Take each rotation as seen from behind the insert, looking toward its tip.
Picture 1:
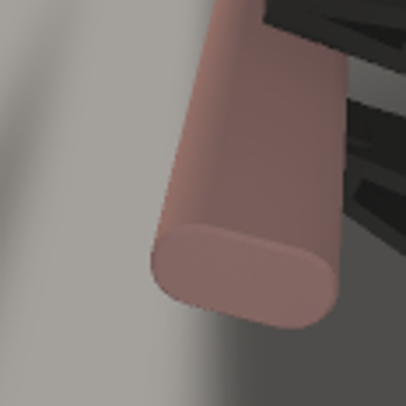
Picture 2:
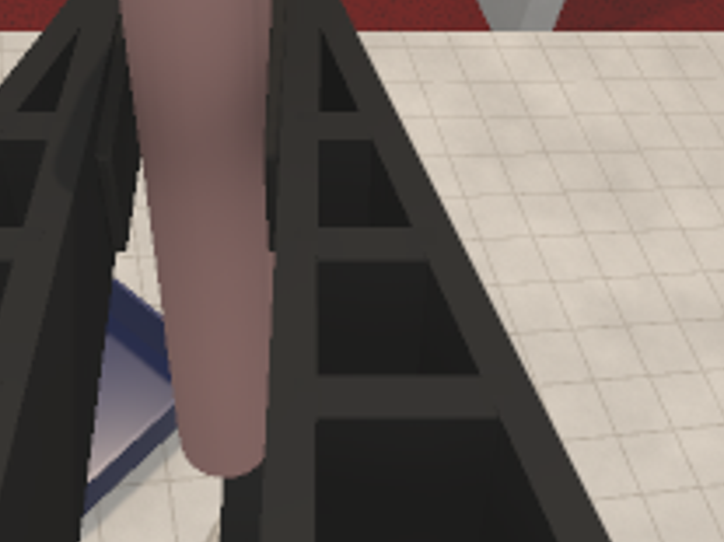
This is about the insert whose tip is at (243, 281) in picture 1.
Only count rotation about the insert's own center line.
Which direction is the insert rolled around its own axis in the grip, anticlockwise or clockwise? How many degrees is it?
5.5° clockwise
